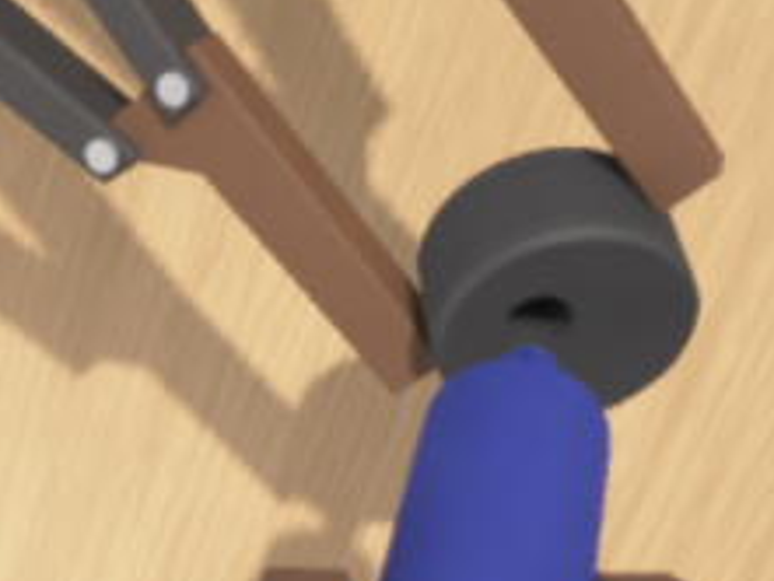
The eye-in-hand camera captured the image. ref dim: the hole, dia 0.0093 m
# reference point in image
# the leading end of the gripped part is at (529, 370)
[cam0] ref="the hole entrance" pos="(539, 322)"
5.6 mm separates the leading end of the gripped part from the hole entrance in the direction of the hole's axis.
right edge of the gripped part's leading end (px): (558, 366)
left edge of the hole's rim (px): (504, 331)
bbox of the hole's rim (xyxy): [504, 296, 574, 347]
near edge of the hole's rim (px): (532, 297)
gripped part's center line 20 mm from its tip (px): (511, 459)
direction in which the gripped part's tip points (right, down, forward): [0.24, -0.62, 0.74]
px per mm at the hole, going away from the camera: 5.3
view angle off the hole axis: 45.0°
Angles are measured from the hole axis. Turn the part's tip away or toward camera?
toward
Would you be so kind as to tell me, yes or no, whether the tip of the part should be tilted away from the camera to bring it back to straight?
No
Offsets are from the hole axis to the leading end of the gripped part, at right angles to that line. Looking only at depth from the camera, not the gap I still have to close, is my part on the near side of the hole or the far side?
It's on the far side.
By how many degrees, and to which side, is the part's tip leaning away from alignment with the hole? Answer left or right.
13.3 degrees, right
